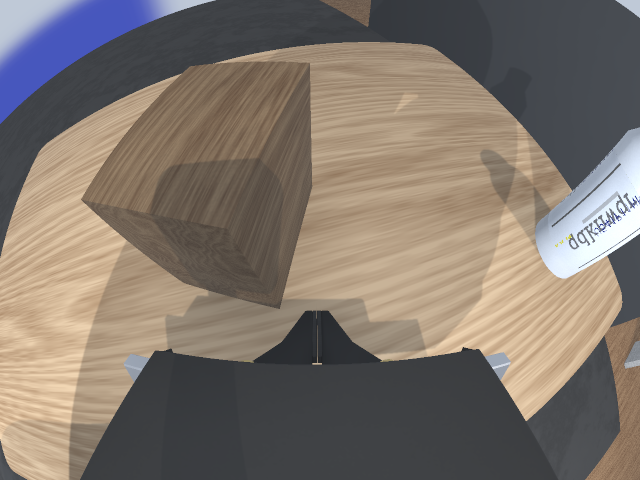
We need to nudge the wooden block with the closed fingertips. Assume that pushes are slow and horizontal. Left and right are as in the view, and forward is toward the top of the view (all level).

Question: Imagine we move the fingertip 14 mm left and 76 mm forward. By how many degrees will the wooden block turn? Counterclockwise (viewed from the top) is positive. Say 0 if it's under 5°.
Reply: 22

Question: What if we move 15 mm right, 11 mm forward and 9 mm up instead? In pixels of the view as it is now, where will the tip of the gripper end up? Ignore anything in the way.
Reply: (351, 283)

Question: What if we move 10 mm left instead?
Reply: (294, 313)
